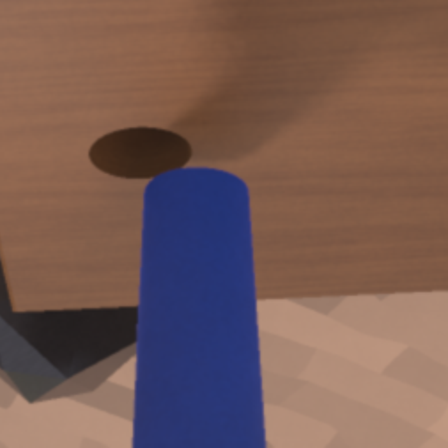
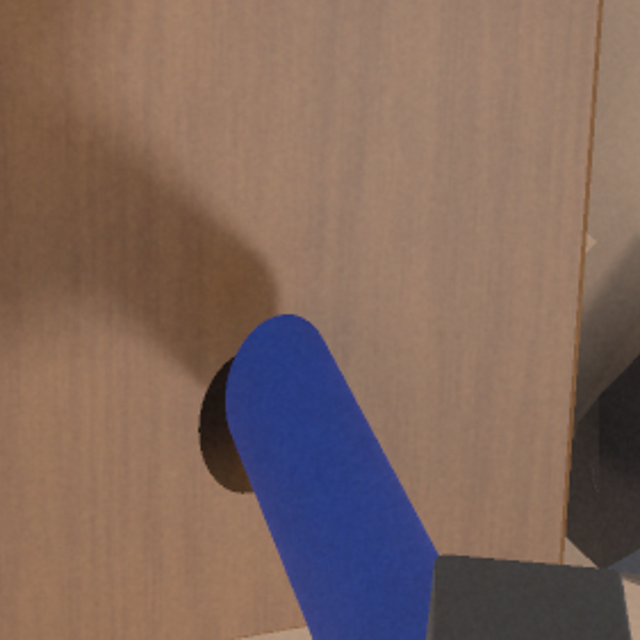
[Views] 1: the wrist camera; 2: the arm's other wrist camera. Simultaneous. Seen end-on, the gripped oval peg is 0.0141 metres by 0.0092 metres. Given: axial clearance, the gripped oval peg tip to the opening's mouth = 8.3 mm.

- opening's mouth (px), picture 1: [140, 153]
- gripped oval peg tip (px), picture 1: [196, 193]
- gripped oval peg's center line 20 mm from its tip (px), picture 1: [197, 307]
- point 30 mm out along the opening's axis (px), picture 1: [132, 320]
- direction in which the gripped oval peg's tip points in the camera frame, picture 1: [0.00, -0.56, 0.83]
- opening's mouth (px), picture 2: [251, 422]
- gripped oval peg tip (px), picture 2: [278, 390]
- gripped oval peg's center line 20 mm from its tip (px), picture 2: [340, 522]
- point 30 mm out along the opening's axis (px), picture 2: [341, 626]
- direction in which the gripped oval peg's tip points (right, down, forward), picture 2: [-0.33, -0.28, 0.90]
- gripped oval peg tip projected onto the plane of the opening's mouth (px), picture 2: [256, 343]
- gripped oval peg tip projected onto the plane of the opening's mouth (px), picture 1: [195, 152]
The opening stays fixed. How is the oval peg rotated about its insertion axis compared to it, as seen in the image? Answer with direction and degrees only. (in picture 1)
clockwise 3.1 degrees
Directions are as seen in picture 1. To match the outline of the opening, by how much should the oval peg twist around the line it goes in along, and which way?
Anticlockwise, 3.1°.
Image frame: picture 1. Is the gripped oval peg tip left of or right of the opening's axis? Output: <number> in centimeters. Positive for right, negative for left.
0.78
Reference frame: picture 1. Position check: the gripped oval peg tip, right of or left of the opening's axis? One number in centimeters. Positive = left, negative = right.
-0.78
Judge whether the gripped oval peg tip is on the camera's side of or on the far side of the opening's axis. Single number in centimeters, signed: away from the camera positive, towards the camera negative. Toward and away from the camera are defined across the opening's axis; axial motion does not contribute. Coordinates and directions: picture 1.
-0.03
